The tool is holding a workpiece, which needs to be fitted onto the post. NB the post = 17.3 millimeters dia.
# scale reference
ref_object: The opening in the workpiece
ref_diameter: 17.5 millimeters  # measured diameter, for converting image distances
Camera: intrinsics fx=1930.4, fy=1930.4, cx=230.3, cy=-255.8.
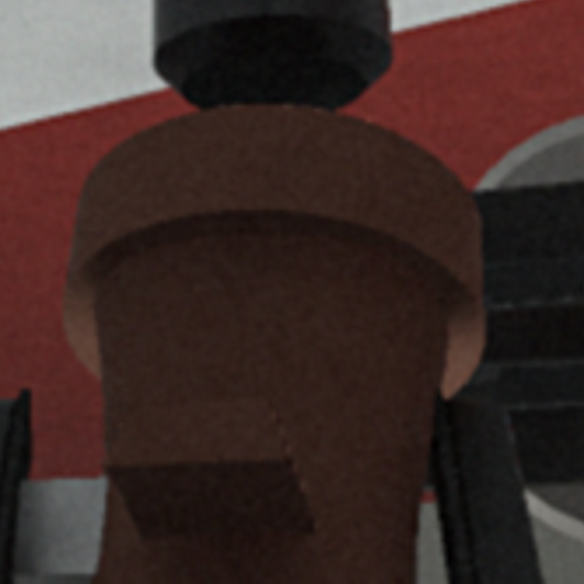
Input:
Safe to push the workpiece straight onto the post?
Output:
No. Tilt the workpiece's tail end 4° right and 17° away from the camera, pivoting on its leading end. Then push it straight on.

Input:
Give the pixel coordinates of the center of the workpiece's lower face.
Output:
(277,226)

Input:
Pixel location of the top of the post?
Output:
(273,88)

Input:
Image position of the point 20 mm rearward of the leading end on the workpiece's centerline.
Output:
(262,508)

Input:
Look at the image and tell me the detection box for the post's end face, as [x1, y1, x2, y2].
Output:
[180, 53, 367, 120]

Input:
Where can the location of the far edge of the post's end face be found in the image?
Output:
(274,121)

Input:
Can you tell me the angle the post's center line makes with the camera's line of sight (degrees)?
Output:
69°

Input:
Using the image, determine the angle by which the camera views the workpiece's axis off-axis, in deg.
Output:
56°

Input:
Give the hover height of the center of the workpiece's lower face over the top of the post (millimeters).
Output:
9.9 mm

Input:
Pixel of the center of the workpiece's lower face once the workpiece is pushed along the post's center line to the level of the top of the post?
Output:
(273,88)
